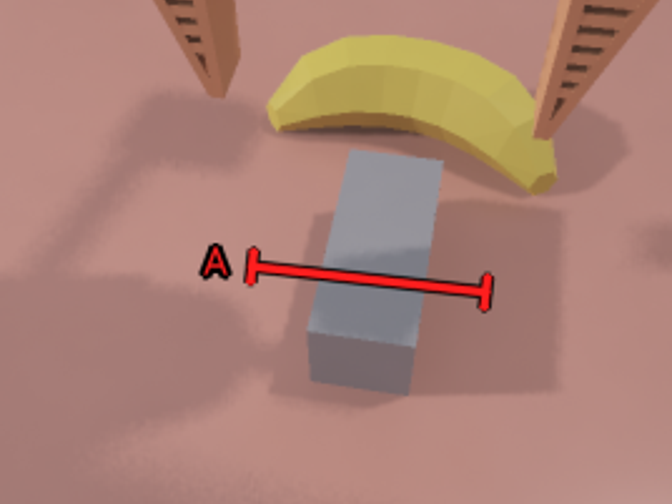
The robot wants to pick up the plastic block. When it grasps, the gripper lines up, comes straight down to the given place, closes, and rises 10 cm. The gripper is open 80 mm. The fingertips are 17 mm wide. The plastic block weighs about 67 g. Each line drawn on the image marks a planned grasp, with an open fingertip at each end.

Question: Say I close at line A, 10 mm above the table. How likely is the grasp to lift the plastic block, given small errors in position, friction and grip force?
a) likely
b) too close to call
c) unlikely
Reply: a
